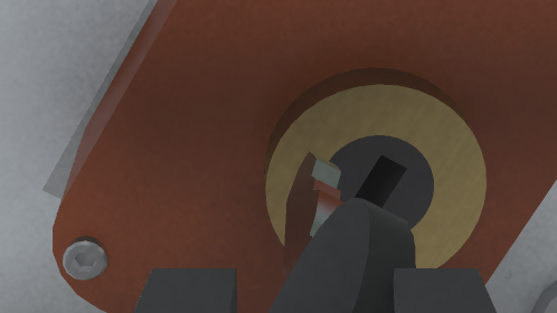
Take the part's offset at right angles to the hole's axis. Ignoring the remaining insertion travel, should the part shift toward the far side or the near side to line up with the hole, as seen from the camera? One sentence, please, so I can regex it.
It should shift toward the far side.
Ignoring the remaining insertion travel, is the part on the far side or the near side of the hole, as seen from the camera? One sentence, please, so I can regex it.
It is on the near side.
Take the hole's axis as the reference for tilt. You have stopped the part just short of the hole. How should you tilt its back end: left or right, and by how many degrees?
Right, 4°
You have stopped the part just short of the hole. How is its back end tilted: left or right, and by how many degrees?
Left, 4°
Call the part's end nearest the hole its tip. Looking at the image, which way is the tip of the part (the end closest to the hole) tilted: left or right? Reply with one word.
right
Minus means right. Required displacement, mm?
-5.7 mm
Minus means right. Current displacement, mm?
5.7 mm
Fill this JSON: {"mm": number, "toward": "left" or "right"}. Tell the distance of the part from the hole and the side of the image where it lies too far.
{"mm": 5.7, "toward": "left"}
